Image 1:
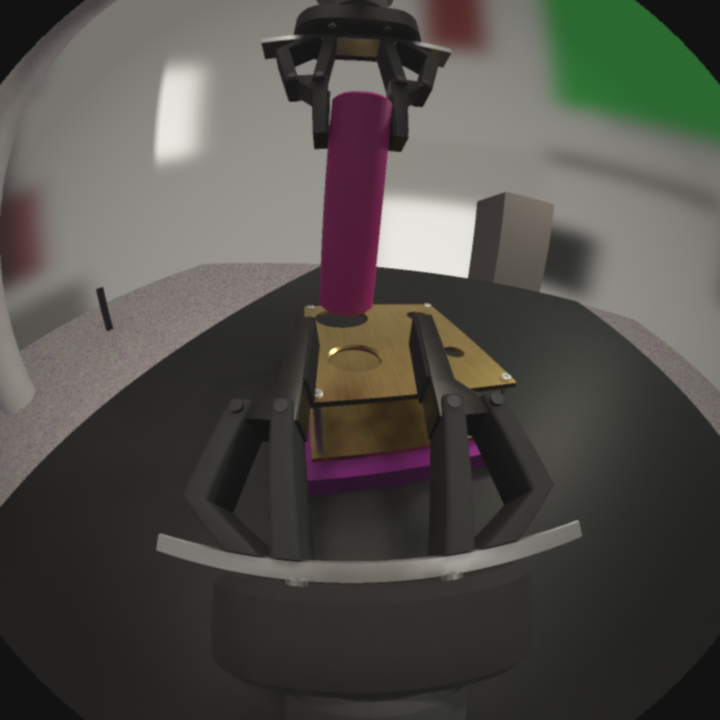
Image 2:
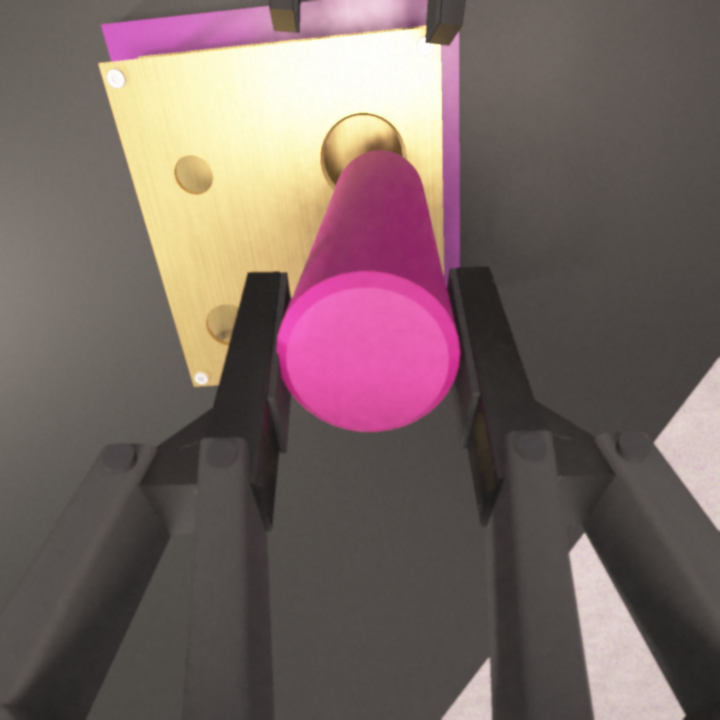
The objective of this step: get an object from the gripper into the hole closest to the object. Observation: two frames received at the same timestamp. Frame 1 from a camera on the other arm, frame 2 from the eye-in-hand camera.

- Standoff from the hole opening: 31.4 mm
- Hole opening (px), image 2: (363, 159)
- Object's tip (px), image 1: (345, 306)
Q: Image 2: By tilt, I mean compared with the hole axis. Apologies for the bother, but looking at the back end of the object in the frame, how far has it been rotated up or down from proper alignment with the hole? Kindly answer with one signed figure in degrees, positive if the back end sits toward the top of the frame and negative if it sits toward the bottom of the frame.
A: +2°
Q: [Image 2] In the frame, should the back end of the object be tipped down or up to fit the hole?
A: down
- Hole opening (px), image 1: (355, 357)
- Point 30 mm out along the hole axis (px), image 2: (362, 177)
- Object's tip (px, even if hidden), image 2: (379, 195)
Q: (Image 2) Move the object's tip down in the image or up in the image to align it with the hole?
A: Up
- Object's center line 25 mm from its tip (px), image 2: (378, 213)
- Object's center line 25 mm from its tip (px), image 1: (348, 266)
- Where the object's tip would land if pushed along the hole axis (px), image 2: (378, 175)
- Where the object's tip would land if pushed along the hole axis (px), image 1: (344, 352)
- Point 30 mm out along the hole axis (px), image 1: (356, 312)
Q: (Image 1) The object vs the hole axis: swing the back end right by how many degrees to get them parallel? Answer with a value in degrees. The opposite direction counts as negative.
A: -2
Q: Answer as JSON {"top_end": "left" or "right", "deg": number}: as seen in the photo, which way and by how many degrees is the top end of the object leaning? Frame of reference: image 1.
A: {"top_end": "right", "deg": 2}
